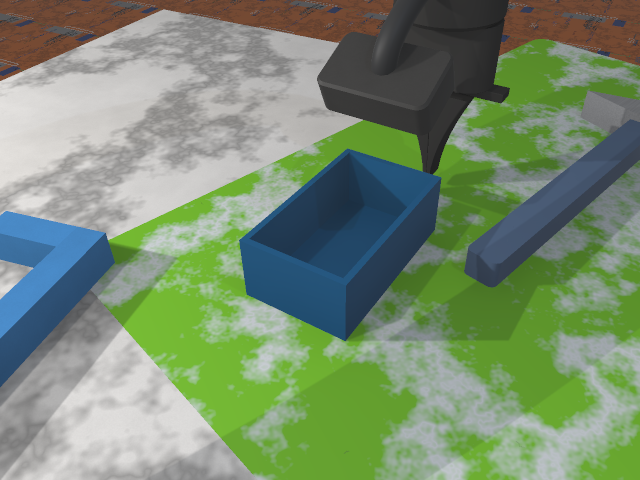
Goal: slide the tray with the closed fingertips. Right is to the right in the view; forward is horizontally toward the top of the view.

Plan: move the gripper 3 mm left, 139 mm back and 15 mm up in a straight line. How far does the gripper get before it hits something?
About 48 mm
